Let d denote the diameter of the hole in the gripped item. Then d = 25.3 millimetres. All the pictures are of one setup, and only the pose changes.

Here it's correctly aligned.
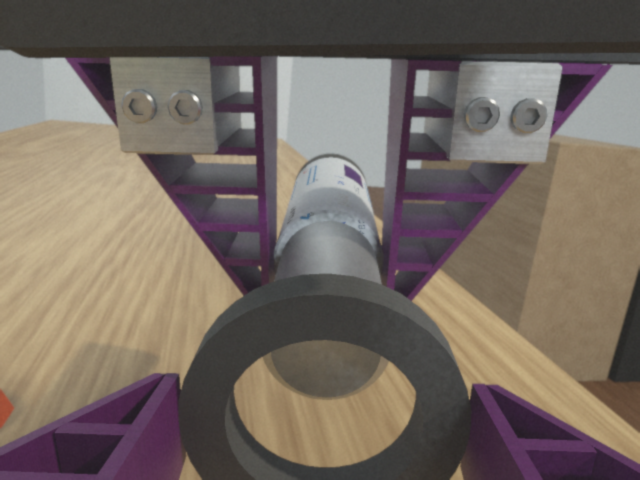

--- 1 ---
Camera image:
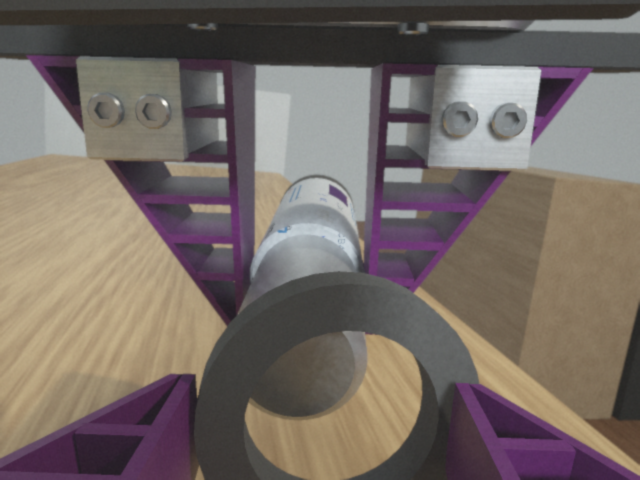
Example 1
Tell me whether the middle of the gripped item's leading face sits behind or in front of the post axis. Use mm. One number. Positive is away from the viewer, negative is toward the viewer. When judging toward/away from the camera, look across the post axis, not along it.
2
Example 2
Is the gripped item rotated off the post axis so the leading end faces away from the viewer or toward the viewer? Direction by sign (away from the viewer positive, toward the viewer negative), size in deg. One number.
5.3
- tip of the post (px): (295, 365)
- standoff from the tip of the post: 6 mm

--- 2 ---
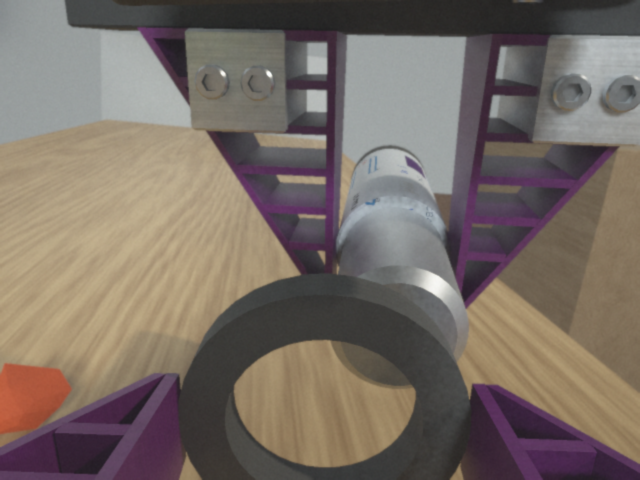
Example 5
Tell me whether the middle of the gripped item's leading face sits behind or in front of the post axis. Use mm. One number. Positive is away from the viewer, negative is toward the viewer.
4
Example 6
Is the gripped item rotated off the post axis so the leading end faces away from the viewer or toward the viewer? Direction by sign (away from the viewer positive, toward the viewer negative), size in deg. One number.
-0.3
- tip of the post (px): (397, 336)
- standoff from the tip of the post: 10 mm

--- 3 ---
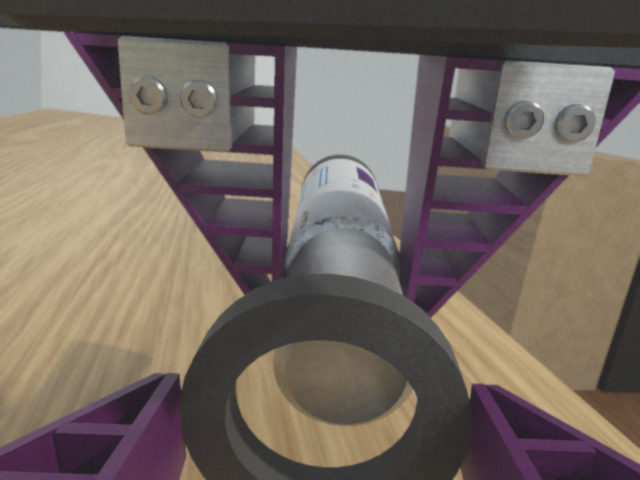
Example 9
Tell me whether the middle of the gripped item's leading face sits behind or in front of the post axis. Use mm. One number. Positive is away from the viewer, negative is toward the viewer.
1
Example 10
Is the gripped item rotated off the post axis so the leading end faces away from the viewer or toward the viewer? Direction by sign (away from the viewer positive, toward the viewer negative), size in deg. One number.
-0.1
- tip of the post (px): (346, 374)
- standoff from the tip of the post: 4 mm

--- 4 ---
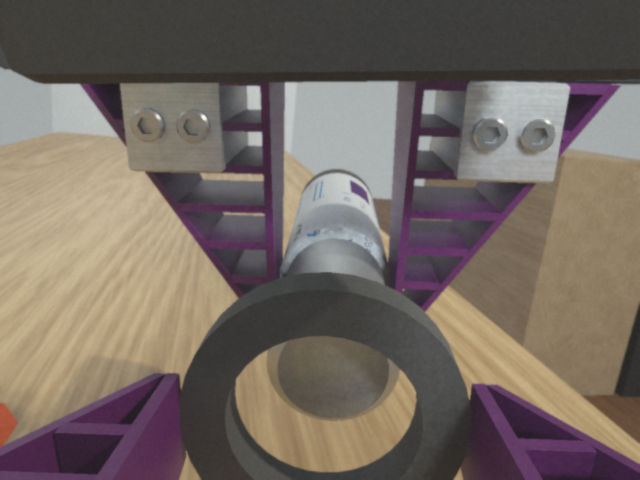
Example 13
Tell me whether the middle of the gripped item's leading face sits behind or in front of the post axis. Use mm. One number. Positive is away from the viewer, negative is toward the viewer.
-2
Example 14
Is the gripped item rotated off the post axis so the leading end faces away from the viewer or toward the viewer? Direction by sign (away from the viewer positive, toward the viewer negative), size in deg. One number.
2.1
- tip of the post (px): (333, 371)
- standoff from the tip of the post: 10 mm

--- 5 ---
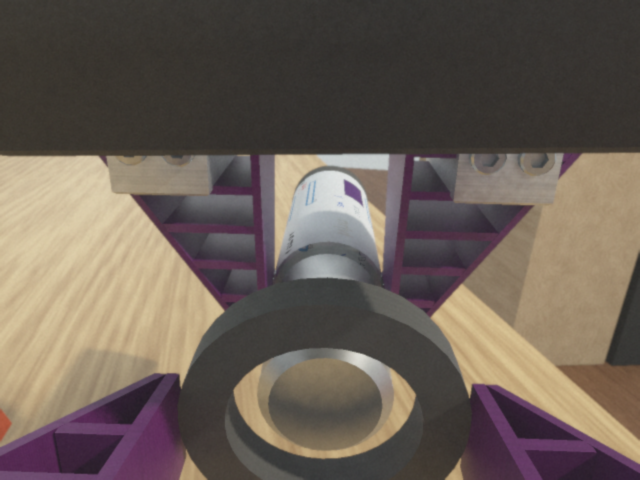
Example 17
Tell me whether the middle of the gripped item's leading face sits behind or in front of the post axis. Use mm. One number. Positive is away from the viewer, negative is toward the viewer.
-7
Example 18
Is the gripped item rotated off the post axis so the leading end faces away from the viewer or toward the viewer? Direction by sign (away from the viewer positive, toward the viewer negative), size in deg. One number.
-3.8
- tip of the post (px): (325, 406)
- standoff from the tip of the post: 6 mm

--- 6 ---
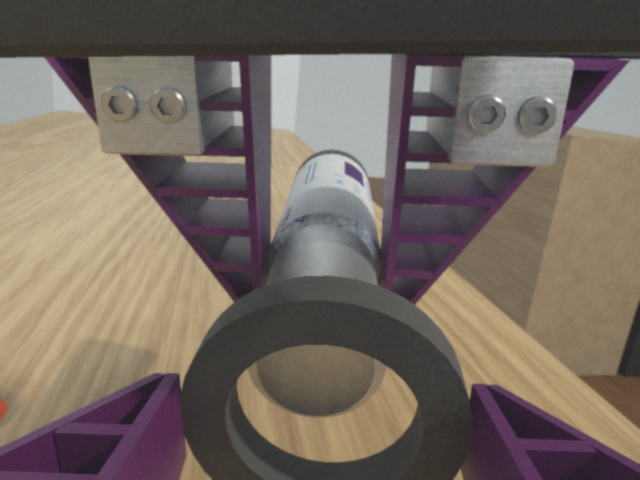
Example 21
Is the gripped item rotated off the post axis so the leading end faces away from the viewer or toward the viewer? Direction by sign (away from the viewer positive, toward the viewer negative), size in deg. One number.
-2.7
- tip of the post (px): (315, 367)
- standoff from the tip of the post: 6 mm

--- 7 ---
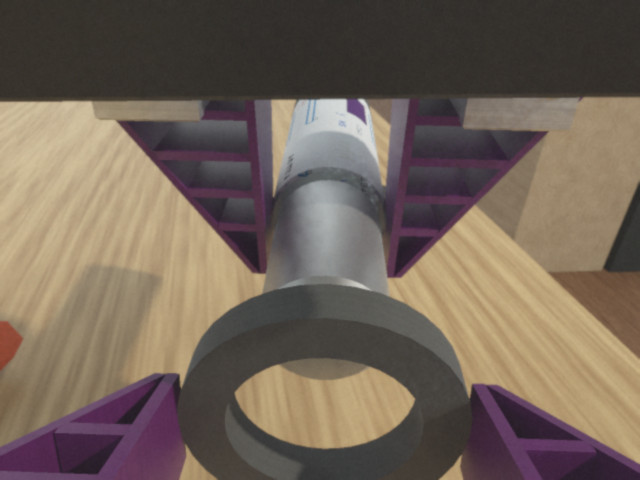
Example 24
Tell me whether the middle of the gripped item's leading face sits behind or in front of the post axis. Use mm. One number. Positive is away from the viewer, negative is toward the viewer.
0
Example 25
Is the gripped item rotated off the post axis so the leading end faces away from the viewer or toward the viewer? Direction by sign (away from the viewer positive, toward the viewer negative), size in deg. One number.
0.0
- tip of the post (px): (324, 340)
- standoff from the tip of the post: 10 mm
